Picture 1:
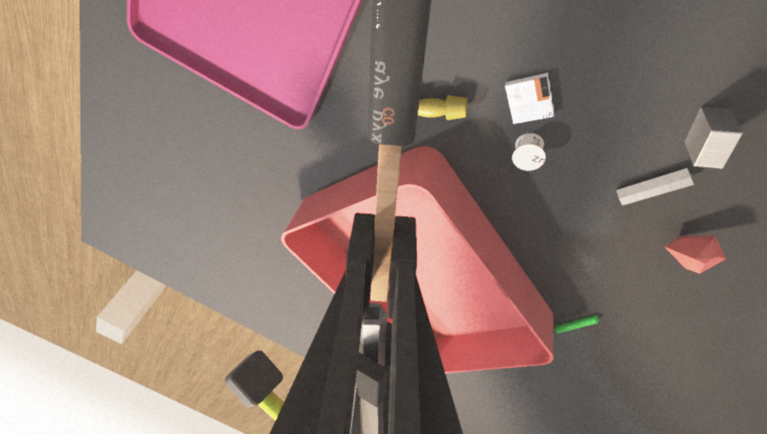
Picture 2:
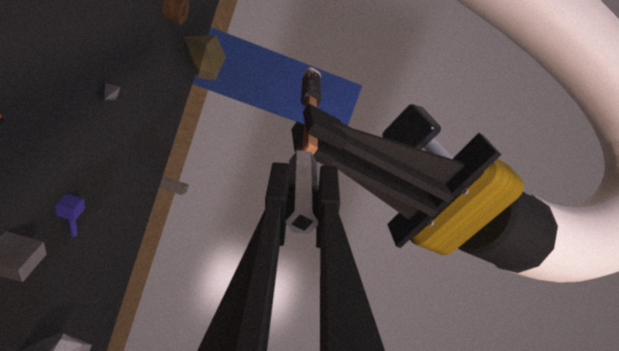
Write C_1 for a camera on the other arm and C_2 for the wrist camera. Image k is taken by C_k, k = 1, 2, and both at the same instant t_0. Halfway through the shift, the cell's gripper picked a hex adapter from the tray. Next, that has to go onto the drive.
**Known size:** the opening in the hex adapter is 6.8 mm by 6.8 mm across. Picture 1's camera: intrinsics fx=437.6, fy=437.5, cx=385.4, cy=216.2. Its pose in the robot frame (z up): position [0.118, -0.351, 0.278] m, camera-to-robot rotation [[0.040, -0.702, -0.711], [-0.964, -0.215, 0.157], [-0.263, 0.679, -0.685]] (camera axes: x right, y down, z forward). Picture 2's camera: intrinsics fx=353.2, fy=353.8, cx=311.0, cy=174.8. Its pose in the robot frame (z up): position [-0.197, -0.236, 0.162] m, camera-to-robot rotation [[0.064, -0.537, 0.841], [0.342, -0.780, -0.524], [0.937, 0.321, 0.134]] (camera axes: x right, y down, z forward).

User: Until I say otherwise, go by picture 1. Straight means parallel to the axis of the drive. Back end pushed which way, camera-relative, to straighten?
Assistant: Away from the camera.
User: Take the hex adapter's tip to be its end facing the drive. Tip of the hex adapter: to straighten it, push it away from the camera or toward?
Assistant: Toward
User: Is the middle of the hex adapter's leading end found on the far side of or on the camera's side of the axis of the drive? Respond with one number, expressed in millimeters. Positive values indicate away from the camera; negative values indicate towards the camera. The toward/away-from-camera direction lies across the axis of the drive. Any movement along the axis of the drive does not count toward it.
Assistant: +6
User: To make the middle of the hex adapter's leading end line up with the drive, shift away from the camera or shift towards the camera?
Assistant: towards
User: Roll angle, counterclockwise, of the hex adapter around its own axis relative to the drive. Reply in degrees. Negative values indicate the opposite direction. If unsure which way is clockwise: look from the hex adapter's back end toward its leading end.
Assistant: -3
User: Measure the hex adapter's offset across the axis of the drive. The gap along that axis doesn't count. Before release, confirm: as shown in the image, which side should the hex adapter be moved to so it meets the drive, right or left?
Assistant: Right
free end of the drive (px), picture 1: [379, 296]
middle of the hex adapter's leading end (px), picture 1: [371, 313]
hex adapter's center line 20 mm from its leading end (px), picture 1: [370, 340]
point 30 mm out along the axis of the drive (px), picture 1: [376, 339]
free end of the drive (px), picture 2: [310, 150]
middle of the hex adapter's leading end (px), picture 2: [303, 160]
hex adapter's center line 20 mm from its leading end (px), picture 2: [302, 185]
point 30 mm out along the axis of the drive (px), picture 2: [309, 181]
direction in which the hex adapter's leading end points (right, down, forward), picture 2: [-0.01, -0.59, 0.81]
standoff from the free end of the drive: 19 mm
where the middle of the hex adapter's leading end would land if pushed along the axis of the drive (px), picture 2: [303, 142]
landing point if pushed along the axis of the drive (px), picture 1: [373, 284]
